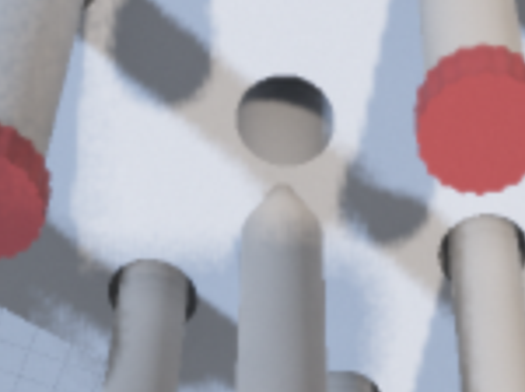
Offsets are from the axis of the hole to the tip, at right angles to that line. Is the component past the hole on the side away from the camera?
Yes
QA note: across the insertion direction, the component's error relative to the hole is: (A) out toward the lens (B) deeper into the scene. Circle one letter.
B
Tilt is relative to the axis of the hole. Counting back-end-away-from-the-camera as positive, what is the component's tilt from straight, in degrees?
2 degrees
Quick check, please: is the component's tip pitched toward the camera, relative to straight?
Yes
